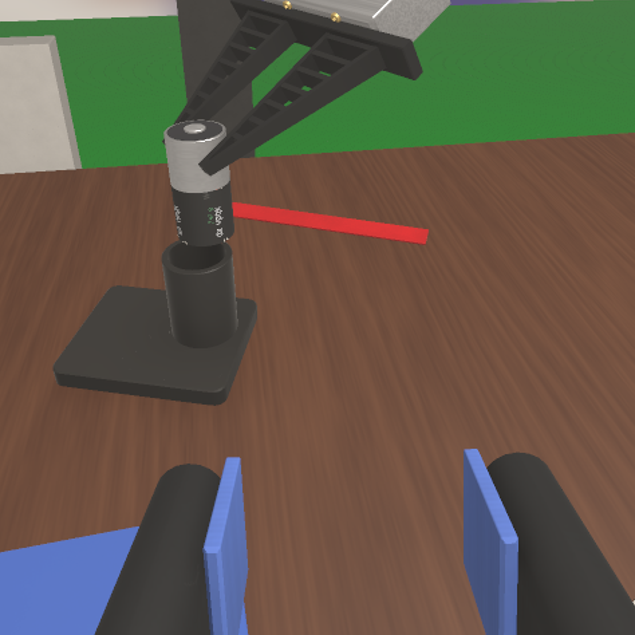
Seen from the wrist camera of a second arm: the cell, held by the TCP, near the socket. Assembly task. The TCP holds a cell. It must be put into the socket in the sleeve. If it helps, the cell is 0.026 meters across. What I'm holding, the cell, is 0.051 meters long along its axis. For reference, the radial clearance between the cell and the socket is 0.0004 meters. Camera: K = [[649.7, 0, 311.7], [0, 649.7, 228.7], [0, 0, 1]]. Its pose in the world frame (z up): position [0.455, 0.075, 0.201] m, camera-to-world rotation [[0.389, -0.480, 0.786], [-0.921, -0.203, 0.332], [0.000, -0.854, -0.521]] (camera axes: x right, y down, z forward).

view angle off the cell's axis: 61°

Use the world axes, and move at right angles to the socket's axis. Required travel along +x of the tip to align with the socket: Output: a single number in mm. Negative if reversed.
-4

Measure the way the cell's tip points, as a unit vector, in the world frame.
[-0.02, -0.03, -1.00]
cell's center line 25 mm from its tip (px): (200, 183)

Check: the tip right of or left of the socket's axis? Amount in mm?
5 mm right

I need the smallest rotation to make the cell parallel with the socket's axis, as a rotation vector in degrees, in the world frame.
[2, -1, 0]

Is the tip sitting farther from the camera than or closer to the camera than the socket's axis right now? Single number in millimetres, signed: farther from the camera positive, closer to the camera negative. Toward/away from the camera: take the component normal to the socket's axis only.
1
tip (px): (206, 232)

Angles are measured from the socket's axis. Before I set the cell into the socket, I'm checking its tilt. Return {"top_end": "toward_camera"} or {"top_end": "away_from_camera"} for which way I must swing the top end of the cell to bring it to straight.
{"top_end": "toward_camera"}
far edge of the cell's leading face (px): (204, 219)
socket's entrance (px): (196, 253)
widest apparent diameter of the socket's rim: 58 px
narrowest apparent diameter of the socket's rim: 31 px

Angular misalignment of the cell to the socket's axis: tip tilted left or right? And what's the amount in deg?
1° right
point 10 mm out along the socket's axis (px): (194, 235)
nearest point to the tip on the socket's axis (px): (194, 234)
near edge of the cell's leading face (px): (208, 246)
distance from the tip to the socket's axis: 5 mm
